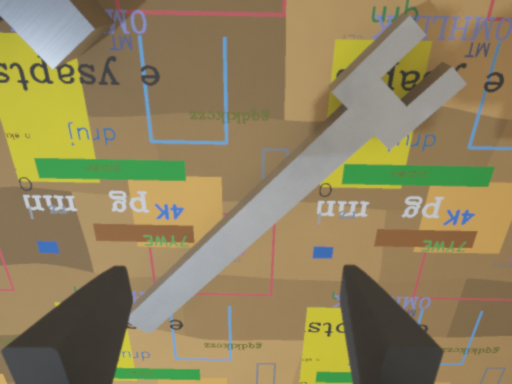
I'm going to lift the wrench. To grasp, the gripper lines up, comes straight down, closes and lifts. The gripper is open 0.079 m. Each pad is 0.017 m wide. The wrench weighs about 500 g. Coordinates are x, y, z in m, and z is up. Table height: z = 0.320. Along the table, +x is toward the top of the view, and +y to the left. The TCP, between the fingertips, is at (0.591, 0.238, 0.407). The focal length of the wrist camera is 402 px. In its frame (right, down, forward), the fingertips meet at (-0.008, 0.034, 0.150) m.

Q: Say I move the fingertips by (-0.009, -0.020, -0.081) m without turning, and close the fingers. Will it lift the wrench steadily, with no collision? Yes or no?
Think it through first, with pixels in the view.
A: Open fingertips: (209, 199) and (350, 198)
Their height above the table: 0.007 m
Way in: clear.
The fingers overlap it by 0.005 m from their tips.
They meet a corner or a slope.
That's too steep for friction to hold.
Answer: No

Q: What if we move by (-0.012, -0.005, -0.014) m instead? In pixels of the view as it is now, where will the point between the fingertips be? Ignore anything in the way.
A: (250, 283)

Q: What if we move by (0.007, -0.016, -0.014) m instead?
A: (277, 245)
